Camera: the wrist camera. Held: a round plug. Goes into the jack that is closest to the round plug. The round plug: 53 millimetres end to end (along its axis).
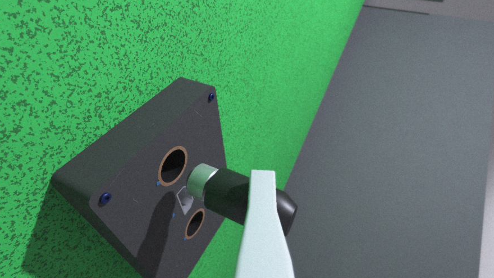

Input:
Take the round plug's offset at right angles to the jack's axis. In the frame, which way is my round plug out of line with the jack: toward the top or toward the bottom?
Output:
bottom
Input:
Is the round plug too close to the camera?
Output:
No.
